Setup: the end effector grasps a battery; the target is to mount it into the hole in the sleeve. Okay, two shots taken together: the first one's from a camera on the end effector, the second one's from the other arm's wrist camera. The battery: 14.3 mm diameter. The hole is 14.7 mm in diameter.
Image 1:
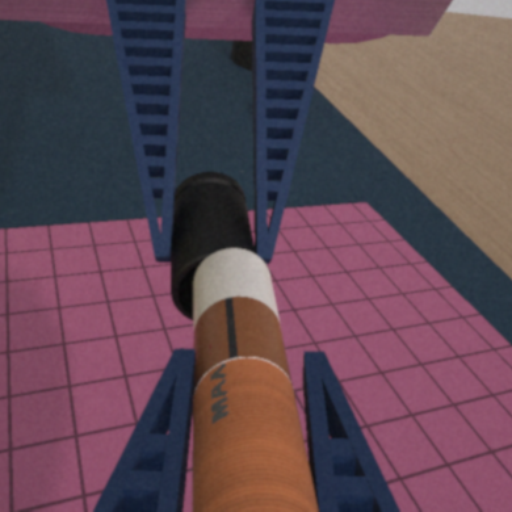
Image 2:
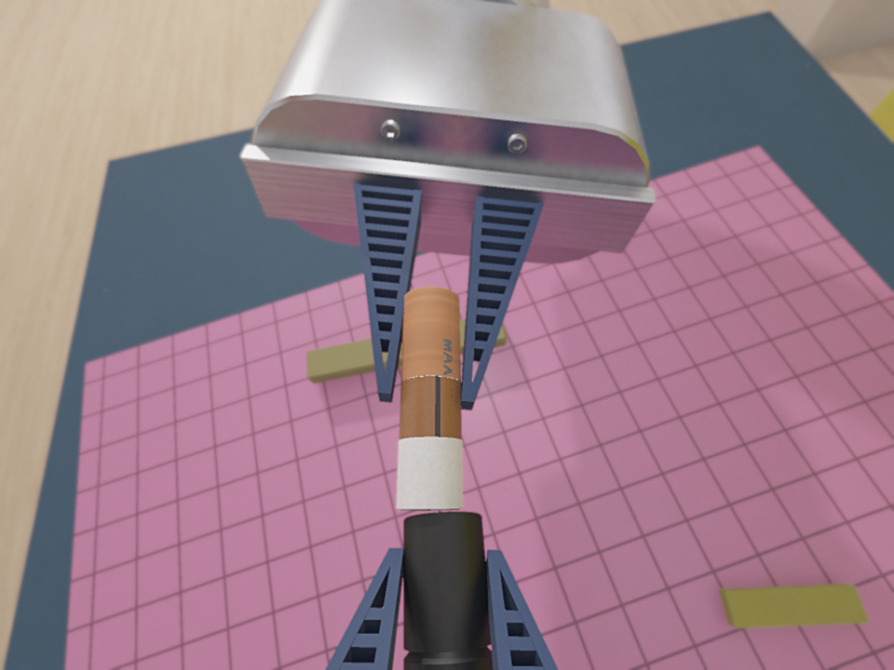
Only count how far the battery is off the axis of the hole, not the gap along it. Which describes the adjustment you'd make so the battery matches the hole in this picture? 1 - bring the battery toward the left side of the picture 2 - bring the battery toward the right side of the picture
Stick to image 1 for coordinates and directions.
1
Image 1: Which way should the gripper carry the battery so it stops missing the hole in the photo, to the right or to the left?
It should carry it to the left.
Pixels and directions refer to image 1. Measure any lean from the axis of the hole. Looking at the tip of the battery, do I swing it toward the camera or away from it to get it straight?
Toward
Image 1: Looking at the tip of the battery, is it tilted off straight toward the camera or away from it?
Away
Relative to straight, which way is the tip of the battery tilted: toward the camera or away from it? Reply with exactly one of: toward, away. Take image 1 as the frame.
away
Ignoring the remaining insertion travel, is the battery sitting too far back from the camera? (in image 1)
No.
